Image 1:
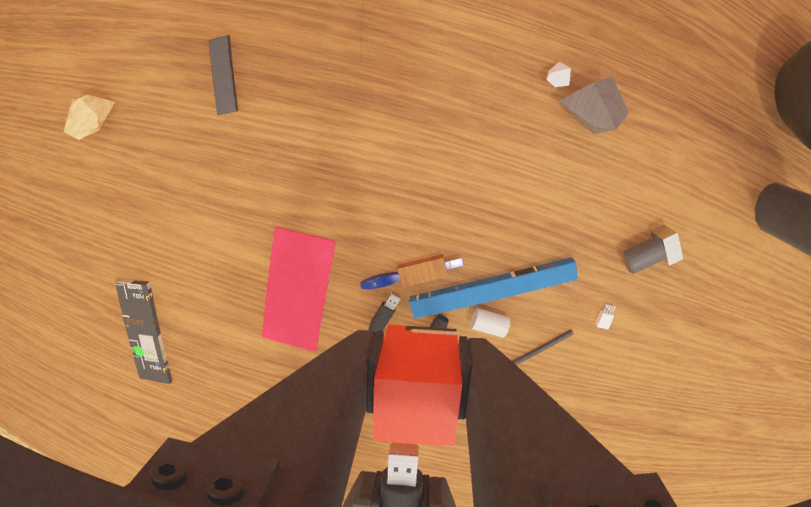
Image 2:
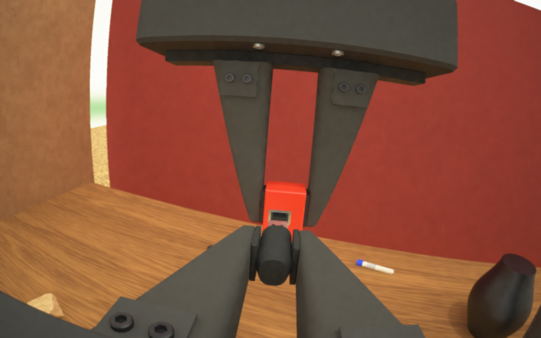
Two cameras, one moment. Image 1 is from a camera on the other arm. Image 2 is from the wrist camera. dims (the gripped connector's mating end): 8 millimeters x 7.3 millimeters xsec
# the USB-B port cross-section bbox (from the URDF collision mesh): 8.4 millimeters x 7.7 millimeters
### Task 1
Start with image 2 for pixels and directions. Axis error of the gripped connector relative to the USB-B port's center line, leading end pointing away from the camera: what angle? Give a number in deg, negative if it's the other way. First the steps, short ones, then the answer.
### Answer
If it were straight, the gripped connector would be seen about 23° from end-on
It's seen about 23° from end-on
Its back end leans 23 - 23 = 0°
Answer: 0
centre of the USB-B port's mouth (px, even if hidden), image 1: [408, 411]
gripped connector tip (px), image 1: [404, 446]
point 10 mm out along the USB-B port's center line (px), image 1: [406, 440]
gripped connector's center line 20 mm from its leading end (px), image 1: [401, 496]
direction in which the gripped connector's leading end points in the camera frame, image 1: [0.05, -0.97, -0.25]
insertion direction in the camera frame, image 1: [0.05, -0.97, -0.25]
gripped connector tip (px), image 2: [277, 228]
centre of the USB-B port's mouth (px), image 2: [279, 220]
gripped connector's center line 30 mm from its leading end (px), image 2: [274, 261]
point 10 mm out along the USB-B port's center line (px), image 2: [278, 228]
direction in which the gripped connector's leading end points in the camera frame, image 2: [0.06, -0.21, 0.98]
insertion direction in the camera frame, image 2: [0.06, -0.21, 0.98]
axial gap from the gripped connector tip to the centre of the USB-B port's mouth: 11.8 mm
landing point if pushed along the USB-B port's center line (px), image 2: [278, 218]
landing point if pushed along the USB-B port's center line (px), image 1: [406, 412]
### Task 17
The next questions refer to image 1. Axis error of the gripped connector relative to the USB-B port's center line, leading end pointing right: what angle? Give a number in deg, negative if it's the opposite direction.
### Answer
0
